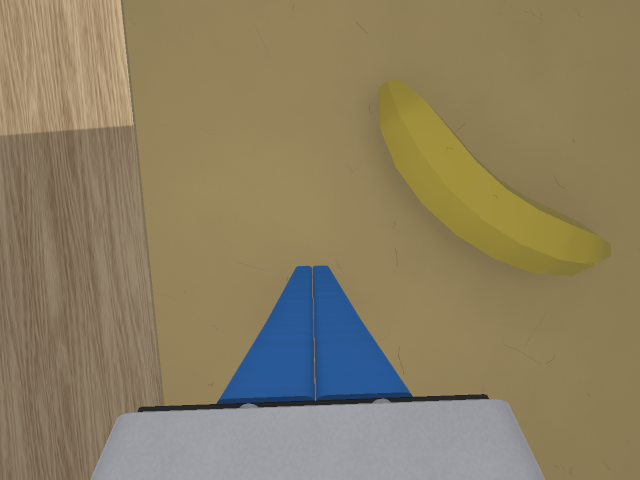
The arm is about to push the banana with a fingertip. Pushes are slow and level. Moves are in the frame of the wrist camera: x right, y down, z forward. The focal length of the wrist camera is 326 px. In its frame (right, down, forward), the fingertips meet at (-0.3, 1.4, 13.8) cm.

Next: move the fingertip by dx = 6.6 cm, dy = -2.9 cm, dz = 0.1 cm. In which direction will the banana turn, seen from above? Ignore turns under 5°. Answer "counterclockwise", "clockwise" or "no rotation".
no rotation
